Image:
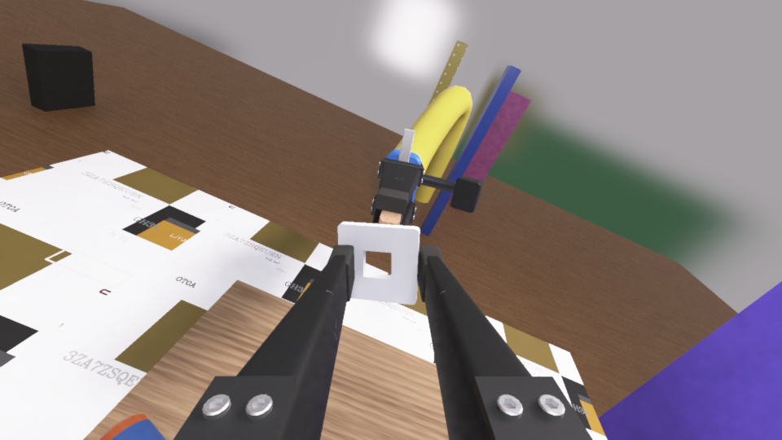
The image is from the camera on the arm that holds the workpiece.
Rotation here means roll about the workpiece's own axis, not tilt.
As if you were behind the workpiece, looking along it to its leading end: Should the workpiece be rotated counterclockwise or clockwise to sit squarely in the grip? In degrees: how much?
0 degrees
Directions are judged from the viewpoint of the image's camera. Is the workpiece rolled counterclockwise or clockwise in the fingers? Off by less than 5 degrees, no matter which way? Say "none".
none
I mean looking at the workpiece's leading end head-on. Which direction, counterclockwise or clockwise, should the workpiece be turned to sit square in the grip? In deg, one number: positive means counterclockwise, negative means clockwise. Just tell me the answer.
0
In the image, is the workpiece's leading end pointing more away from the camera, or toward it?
Away
